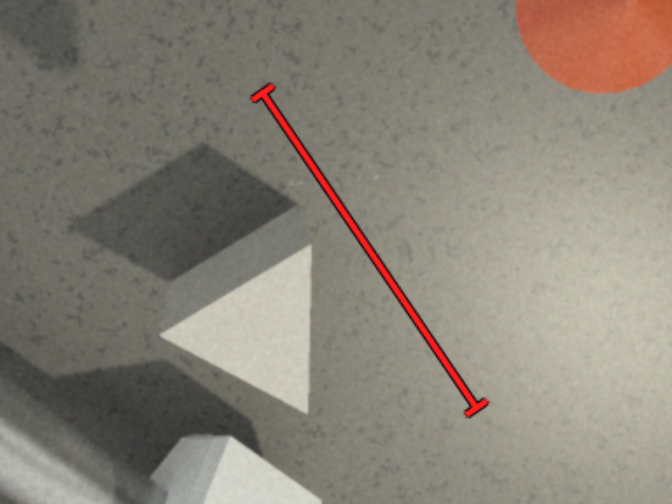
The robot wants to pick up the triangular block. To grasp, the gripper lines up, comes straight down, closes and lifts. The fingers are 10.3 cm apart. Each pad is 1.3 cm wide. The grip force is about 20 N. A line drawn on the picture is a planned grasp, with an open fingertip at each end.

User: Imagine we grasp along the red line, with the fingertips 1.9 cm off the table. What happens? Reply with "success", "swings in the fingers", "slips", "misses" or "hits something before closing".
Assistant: misses
